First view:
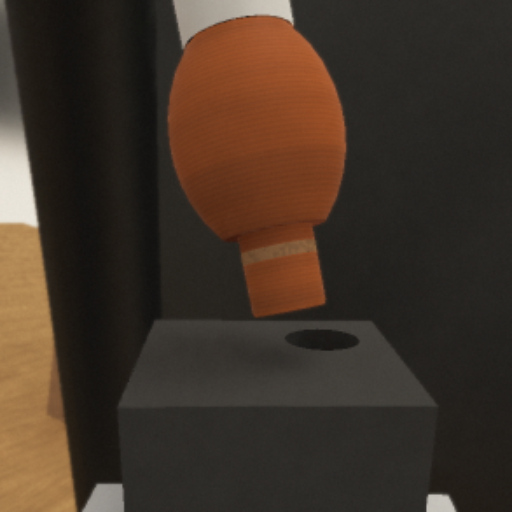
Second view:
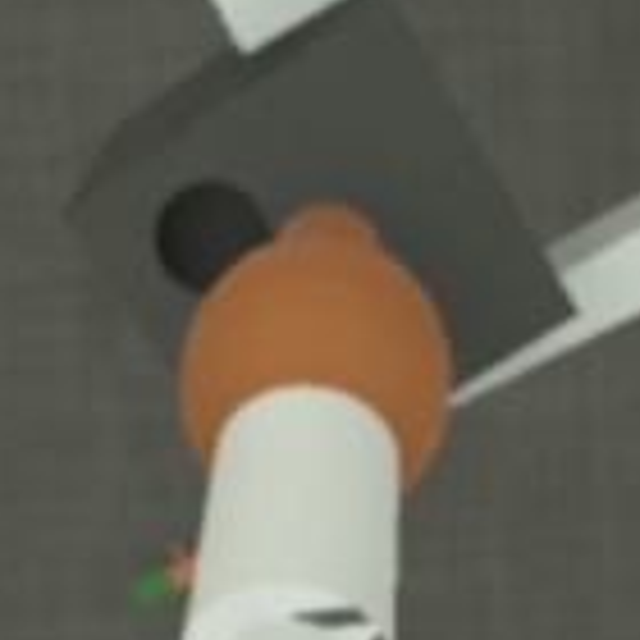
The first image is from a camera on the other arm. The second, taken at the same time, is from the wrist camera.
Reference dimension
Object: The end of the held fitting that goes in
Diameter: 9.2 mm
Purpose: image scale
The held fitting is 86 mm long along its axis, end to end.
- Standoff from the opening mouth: 6.3 mm
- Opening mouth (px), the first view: (322, 339)
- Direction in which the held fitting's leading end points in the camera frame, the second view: [0.07, -0.64, 0.77]

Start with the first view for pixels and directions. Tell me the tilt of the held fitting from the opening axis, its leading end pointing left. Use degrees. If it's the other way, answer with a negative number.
-13

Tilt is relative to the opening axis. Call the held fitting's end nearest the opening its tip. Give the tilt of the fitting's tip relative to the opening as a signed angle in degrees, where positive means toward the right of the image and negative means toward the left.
+13°
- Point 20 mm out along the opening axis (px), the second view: (205, 289)
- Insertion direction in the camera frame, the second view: [-0.01, -0.39, 0.92]

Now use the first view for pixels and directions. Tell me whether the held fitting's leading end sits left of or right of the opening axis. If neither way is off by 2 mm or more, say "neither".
Left
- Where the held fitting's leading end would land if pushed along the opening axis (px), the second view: (326, 236)
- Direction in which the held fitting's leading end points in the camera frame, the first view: [0.19, 0.97, 0.13]

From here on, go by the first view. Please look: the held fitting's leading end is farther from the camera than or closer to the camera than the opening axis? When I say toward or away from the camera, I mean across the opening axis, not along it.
Closer

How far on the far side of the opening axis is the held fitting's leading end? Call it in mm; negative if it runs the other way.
-9.3
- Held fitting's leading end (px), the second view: (328, 251)
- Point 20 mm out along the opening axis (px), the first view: (329, 190)
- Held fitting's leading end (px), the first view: (289, 310)

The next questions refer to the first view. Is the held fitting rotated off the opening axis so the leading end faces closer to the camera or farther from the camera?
Closer
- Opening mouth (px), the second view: (211, 239)
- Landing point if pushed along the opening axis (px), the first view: (288, 358)
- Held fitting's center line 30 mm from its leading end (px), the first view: (242, 58)

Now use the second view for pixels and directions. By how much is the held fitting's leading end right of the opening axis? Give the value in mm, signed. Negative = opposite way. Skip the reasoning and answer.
10.3

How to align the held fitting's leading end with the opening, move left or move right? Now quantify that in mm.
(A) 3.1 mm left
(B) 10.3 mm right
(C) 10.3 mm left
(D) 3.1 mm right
C
